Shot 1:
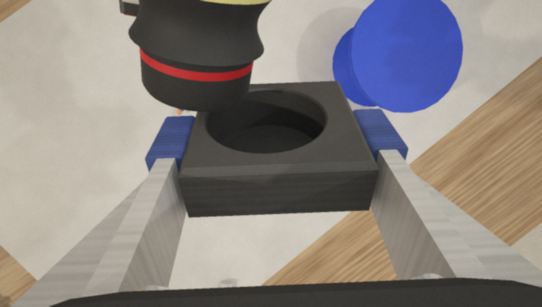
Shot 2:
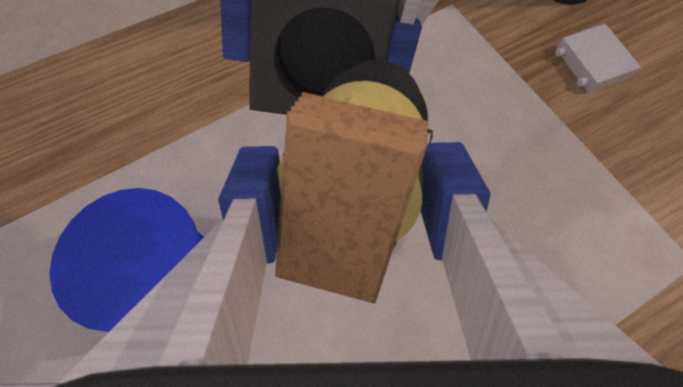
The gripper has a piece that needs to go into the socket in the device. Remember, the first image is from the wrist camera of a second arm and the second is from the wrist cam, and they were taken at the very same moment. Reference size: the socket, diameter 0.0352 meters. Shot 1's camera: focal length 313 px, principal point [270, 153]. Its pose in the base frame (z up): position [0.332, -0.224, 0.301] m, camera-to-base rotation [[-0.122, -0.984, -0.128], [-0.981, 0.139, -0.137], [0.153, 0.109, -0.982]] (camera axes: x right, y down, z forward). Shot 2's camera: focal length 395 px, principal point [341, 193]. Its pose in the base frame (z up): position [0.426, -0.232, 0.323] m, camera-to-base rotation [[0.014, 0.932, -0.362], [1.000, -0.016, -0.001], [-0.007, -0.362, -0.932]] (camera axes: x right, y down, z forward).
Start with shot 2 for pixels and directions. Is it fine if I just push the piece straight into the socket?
No. Swing the piece's tail end 12° right and 3° away from the camera, pivoting on its leading end. Shift the piece 18 mm left and 14 mm toward the camera. Then guide it straight in.
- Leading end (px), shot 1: [197, 85]
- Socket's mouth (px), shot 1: [265, 115]
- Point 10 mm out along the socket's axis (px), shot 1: [264, 84]
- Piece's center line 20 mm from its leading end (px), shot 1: [200, 18]
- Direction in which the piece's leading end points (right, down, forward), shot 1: [-0.19, 0.77, 0.61]
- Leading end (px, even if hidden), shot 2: [377, 102]
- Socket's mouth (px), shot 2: [324, 62]
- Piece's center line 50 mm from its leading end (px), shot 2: [353, 175]
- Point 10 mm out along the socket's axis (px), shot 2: [324, 72]
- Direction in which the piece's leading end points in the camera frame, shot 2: [0.20, -0.57, 0.80]
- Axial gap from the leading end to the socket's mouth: 6 mm
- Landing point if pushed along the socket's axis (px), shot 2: [376, 96]
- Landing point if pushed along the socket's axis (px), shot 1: [200, 102]

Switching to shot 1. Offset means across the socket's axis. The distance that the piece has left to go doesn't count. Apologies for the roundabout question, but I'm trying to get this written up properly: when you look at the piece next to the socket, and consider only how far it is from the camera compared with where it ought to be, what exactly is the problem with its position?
It's too far from the camera

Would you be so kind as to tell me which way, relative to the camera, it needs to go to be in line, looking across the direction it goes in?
Toward the camera

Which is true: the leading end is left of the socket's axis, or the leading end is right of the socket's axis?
Left

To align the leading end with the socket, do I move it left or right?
Right
